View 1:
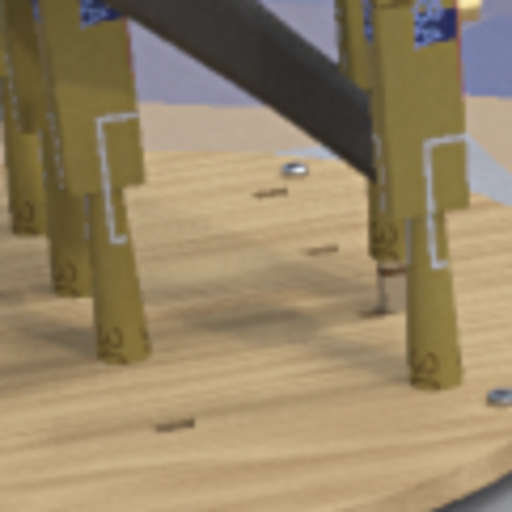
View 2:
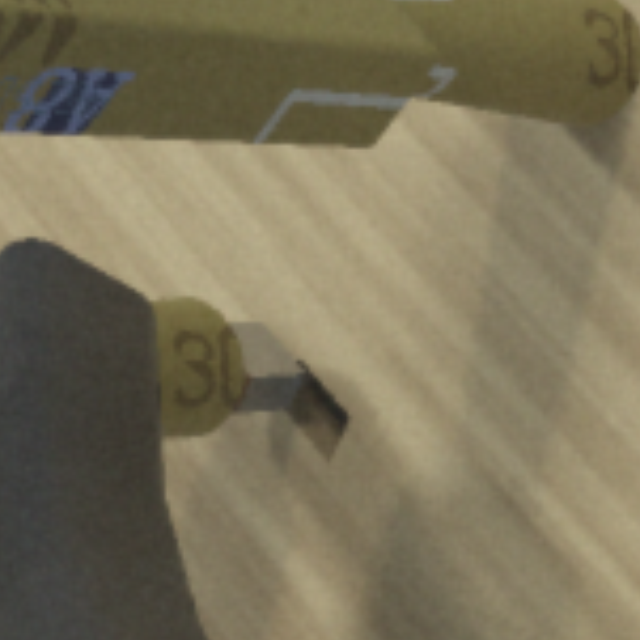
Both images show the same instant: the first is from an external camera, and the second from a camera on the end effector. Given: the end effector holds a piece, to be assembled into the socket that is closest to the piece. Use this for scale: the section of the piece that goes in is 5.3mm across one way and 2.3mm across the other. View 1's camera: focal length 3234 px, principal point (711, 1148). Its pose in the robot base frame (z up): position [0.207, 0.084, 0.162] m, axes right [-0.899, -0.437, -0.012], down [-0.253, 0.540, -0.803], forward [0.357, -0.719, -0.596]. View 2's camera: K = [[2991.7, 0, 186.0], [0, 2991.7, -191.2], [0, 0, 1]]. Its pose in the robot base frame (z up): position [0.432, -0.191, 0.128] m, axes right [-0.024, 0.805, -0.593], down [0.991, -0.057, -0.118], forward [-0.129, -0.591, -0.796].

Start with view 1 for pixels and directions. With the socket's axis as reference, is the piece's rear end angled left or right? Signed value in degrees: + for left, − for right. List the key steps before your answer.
Tip at (399, 308)
10 mm back along its center line: (394, 239)
If it were straight, that would be at (394, 240)
The difference has a component of 0.4 px right
At about 7.18 px/mm, that's 0.4 / 7.18 = 0.1 mm
Its rear end leans asin(0.1 / 10) = 1° that way, so its tip points left
Answer: -1

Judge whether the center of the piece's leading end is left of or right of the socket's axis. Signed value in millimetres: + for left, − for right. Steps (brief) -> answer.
Tip at (399, 308), socket at (376, 313)
Gap along the axis ≈ 0.2 mm
Pushed straight in, it lands at (399, 309)
Its miss has a component of 23.4 px right
Scale that way ≈ 7.09 px/mm
Offset = 23.4 / 7.09 = 3.3 mm
Answer: -3.3

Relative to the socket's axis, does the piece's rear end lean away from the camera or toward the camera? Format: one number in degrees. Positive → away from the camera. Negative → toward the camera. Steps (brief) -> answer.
If it were straight, the piece would be seen about 68° from end-on
It's seen about 70° from end-on
Its rear end leans 70 - 68 = 2° away from the camera, so its tip points toward the camera
Answer: 2

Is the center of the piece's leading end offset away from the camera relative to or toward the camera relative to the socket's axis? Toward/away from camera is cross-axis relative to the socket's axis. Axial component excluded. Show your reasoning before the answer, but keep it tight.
View 1: tip at (399, 308), socket at (376, 313)
View 2: tip at (274, 361), socket at (310, 406)
Let g be the gap along the axis, d the offset away from view 1's camera, and s the offset to the right in view 1
s ≈ 3.3 mm
In view 1 it looks 0.5 mm out along the axis: 0.93 g + 0.37 d = 0.5
In view 2 it looks 1.9 mm out along the axis: 0.56 g + 0.75 d + 0.36 s = 1.9
Solving: g = 0.2 mm, d = 0.8 mm
Answer: Away
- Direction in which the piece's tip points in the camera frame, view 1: [0.01, 0.82, 0.57]
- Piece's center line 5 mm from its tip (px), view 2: (221, 365)
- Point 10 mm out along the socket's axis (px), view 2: (207, 413)
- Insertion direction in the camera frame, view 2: [0.59, 0.12, 0.80]
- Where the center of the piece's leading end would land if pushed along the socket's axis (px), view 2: (276, 361)
